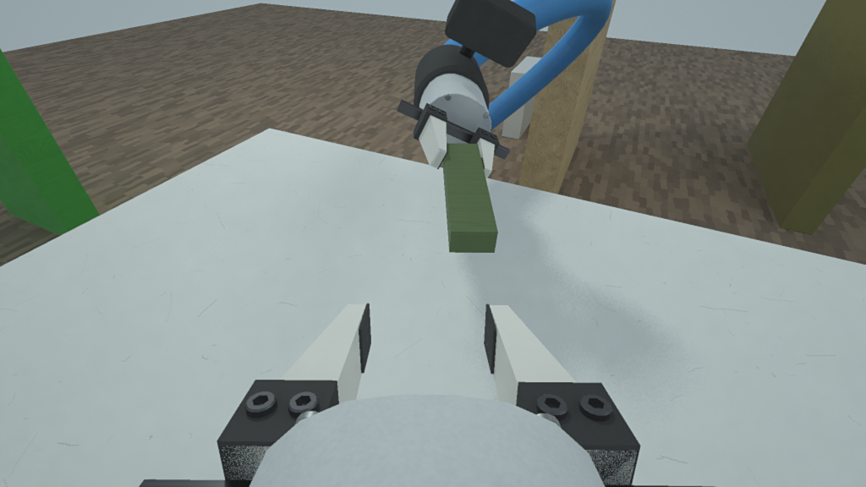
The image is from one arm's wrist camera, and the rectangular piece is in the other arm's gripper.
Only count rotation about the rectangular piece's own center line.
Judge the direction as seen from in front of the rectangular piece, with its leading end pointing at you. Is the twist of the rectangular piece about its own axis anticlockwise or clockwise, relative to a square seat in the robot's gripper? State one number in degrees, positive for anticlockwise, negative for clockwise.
24
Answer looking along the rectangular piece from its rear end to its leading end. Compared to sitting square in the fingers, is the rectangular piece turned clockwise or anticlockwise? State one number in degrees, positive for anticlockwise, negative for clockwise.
-24
